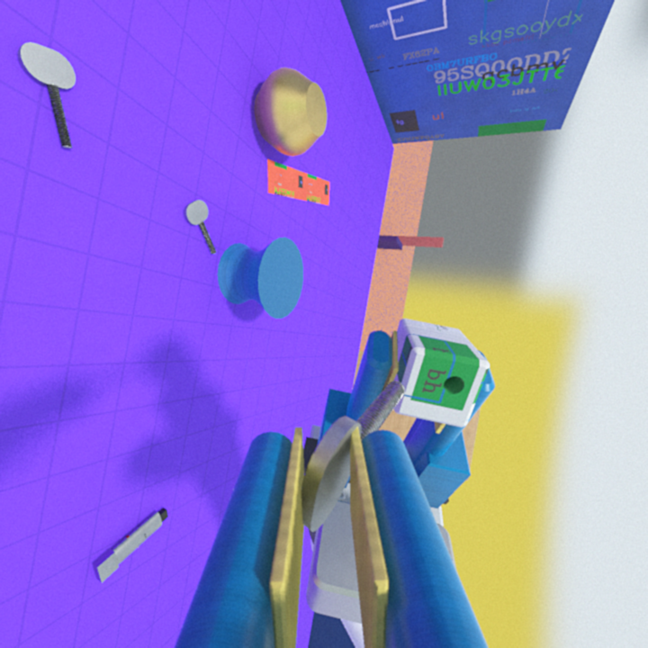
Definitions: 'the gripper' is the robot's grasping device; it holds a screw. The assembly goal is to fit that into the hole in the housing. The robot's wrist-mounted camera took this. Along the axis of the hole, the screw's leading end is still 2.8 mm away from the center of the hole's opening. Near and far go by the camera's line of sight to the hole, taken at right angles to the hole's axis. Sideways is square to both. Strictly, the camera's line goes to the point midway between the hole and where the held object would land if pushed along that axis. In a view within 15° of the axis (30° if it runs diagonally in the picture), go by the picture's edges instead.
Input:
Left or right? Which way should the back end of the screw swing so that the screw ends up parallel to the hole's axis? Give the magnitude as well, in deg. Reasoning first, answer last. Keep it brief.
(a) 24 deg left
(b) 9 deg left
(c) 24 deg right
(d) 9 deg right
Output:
Tip at (396, 388)
50 mm back along its center line: (309, 498)
If it were straight, that would be at (428, 531)
The difference has a component of 103.7 px left
At about 5.05 px/mm, that's 103.7 / 5.05 = 20.5 mm
Its back end leans asin(20.5 / 50) = 24° that way, so its tip points right
Final answer: c
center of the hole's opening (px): (453, 385)
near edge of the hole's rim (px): (450, 376)
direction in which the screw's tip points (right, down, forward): [0.53, -0.28, 0.80]
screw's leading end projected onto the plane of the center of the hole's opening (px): (395, 384)
